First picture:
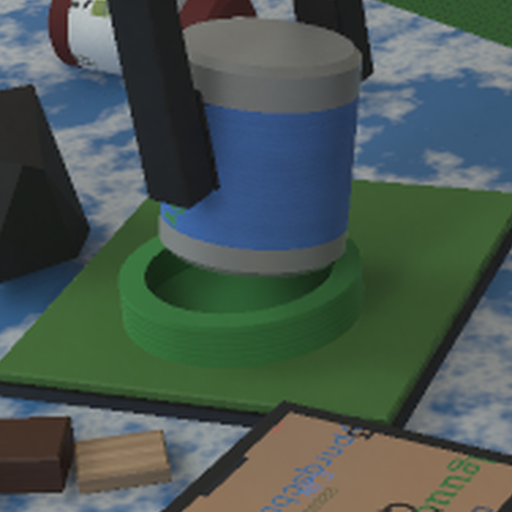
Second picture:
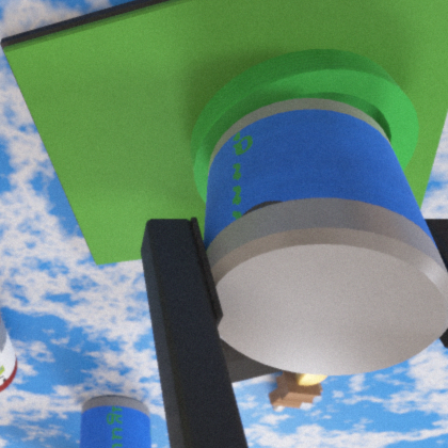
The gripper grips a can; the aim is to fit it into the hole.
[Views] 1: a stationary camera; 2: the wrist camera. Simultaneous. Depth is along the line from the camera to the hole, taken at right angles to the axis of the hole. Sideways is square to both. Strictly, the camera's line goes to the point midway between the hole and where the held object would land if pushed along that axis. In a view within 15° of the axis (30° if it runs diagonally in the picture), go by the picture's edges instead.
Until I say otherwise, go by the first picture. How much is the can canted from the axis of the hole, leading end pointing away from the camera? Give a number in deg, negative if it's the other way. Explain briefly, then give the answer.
If it were straight, the can would be seen about 63° from end-on
It's seen about 69° from end-on
Its rear end leans 69 - 63 = 6° farther from the camera, so its leading end points closer to the camera
Answer: -6
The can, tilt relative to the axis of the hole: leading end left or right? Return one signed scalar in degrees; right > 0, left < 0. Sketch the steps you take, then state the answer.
Leading end at [251, 246]
50 mm back along its center line: [267, 43]
If it were straight, that would be at [232, 51]
The difference has a component of 35.9 px right
At about 4.38 px/mm, that's 35.9 / 4.38 = 8.2 mm
Its rear end leans asin(8.2 / 50) = 9° that way, so its leading end points left
Answer: -9
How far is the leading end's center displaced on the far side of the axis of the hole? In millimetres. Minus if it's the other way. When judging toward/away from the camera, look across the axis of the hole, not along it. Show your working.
The first picture: leading end at [251, 246], hole at [239, 267]
The second picture: leading end at [293, 167], hole at [299, 162]
Let g be the gap along the axis, d the offset away from the first picture's camera, and s the offset to the right in the first picture
s ≈ 3.4 mm
In the first picture it looks 4.6 mm out along the axis: 0.89 g + 0.46 d = 4.6
In the second picture it looks -1.8 mm across the axis (right is positive): -0.99 d - 0.13 s = -1.8
Solving: g = 4.5 mm, d = 1.4 mm
Answer: 1.4
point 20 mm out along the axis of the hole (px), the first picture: [231, 191]
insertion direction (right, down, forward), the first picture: [0.10, 0.90, 0.43]
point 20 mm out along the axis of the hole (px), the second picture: [321, 213]
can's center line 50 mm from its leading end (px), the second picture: [316, 316]
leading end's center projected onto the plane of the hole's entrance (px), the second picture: [289, 157]
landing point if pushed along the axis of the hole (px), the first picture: [253, 263]
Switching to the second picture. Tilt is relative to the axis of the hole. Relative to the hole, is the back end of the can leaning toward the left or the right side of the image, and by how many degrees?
Toward the left side, 7 degrees
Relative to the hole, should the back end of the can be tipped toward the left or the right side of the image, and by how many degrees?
Toward the right side, 7 degrees
